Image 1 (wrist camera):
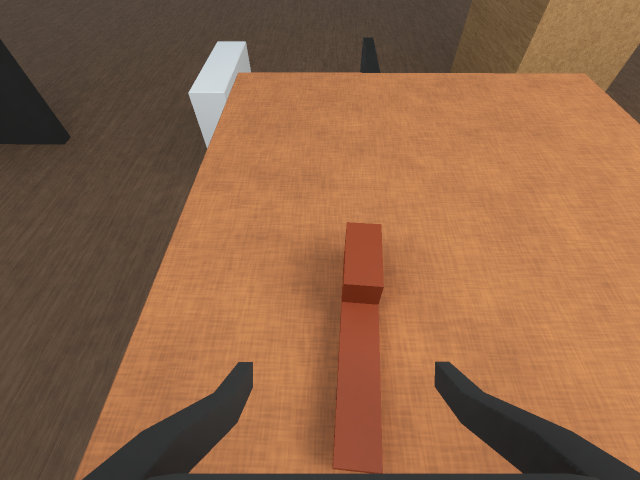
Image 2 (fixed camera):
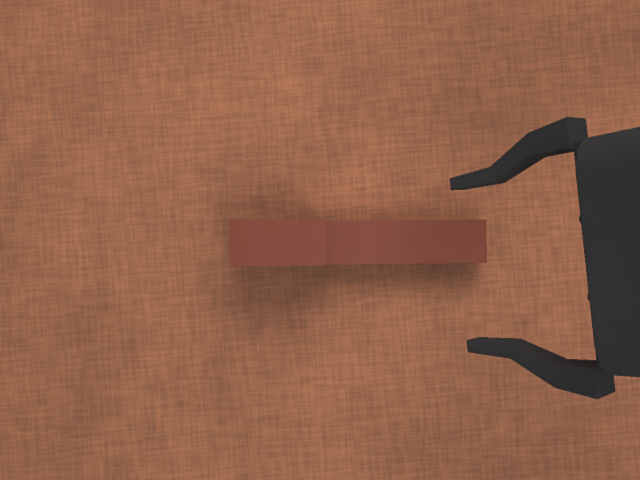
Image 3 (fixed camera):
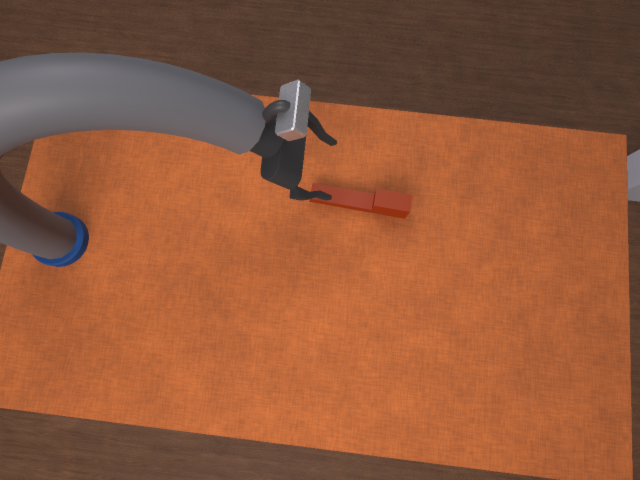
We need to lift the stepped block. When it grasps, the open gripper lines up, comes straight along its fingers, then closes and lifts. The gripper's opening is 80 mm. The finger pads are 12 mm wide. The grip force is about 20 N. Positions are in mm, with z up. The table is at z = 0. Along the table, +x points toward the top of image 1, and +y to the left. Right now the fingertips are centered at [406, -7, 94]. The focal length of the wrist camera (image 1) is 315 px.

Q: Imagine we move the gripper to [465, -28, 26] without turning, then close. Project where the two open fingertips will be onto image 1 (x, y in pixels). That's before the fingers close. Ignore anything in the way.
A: [309, 314] and [419, 314]

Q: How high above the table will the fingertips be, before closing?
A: 26 mm

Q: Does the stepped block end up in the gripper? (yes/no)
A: no

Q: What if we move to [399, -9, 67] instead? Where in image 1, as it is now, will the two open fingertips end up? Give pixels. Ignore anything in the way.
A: [265, 404] and [427, 404]

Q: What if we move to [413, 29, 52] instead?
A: [205, 382] and [347, 382]

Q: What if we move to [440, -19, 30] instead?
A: [295, 347] and [415, 347]

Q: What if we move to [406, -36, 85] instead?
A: [319, 380] and [492, 379]

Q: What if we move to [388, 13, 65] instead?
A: [217, 429] and [384, 429]

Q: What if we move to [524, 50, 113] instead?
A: [182, 168] and [309, 168]
